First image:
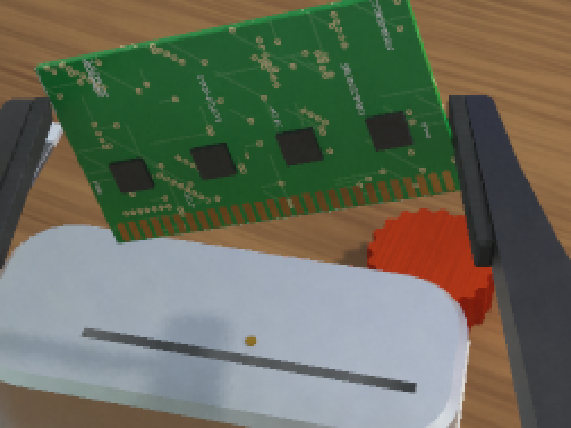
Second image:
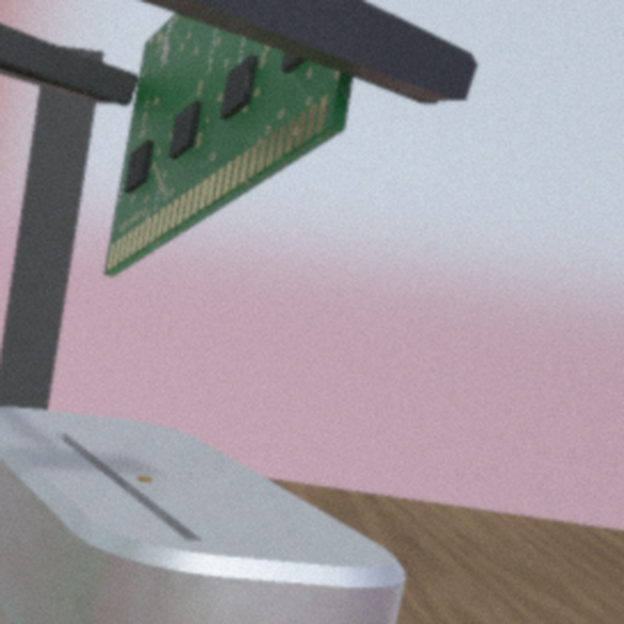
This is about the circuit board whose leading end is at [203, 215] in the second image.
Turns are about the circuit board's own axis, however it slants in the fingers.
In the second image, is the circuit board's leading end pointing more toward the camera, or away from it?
Toward

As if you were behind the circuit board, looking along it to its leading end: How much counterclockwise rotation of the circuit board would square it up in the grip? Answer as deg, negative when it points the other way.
11

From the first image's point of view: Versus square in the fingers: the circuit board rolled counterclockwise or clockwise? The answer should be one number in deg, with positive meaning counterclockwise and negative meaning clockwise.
-11
